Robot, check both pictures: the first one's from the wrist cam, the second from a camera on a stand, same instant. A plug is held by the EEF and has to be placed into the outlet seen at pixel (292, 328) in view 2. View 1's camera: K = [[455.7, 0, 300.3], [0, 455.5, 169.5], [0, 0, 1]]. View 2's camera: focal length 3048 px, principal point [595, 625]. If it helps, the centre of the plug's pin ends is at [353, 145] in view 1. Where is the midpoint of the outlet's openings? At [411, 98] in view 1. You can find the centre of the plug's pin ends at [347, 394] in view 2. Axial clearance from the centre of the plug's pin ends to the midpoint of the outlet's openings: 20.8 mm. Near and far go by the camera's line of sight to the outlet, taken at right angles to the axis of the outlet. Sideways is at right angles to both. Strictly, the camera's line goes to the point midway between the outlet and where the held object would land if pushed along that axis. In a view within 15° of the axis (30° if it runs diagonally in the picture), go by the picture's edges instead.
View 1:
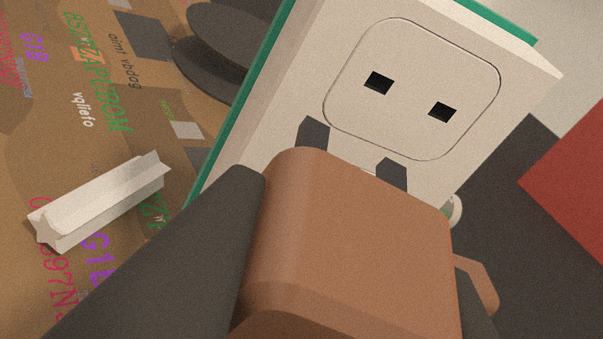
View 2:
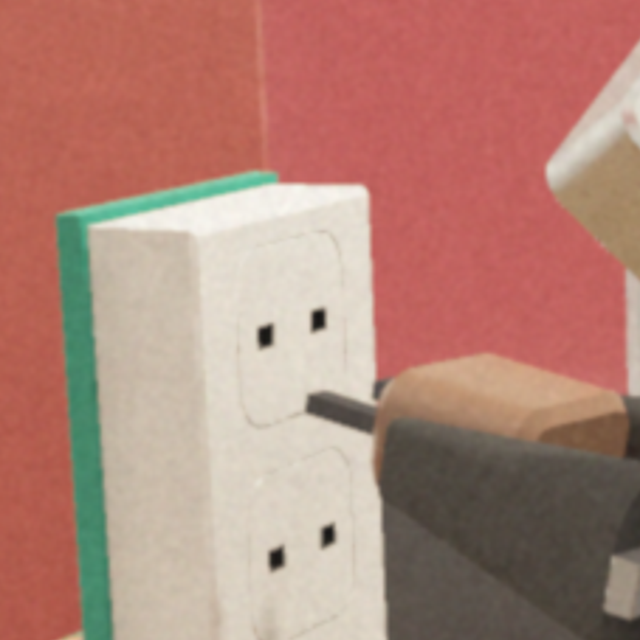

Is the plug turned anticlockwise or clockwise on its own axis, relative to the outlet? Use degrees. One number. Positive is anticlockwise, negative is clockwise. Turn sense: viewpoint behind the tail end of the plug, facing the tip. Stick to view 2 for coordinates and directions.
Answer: -2

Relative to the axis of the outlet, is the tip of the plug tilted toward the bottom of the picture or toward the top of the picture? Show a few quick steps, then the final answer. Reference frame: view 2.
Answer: Tip at [347, 394]
10 mm back along its center line: [389, 407]
If it were straight, that would be at [393, 396]
The difference has a component of 11.3 px toward the bottom of the picture
At about 5.22 px/mm, that's 11.3 / 5.22 = 2.2 mm
Its tail end leans asin(2.2 / 10) = 13° that way, so its tip points toward the top of the picture
Answer: up

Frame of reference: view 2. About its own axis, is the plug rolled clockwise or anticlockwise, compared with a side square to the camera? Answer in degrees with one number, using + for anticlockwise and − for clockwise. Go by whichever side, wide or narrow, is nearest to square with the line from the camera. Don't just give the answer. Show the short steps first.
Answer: Across its tip, its midline runs from [345, 403] to [348, 384]
Square to the camera, that would run from [344, 403] to [350, 384]
So it's rolled about 17° anticlockwise
Answer: 17

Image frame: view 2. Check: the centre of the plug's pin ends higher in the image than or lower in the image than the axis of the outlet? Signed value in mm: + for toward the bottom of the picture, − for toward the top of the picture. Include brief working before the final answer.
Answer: Tip at [347, 394], outlet at [292, 328]
Gap along the axis ≈ 20.8 mm
Pushed straight in, it lands at [252, 388]
Its miss has a component of 62.7 px toward the bottom of the picture
Scale that way ≈ 5.06 px/mm
Offset = 62.7 / 5.06 = 12.4 mm
Answer: 12.4

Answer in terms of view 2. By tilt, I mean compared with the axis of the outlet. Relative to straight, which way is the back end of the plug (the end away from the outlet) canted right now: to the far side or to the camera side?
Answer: Camera side

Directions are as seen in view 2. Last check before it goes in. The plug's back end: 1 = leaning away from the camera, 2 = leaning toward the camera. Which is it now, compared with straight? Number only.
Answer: 2

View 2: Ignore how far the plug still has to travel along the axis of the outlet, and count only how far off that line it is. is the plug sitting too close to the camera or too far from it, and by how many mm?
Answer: too close to the camera, 15.5 mm

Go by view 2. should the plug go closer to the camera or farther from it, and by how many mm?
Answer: farther from the camera, 15.5 mm

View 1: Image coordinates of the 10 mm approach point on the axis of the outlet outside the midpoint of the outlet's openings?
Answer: [421, 117]

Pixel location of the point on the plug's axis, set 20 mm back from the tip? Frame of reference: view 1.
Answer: [348, 208]

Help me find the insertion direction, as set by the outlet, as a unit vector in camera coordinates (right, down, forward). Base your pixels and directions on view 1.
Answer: [-0.08, -0.63, 0.78]

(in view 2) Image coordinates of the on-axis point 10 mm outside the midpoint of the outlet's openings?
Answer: [337, 330]

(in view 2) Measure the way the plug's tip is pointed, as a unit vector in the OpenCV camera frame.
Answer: [-0.84, -0.30, 0.45]

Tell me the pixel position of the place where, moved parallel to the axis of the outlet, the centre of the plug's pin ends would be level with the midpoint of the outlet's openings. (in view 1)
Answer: [341, 101]

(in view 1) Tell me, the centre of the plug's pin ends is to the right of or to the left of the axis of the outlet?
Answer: left

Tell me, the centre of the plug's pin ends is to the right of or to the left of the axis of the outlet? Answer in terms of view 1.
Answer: left
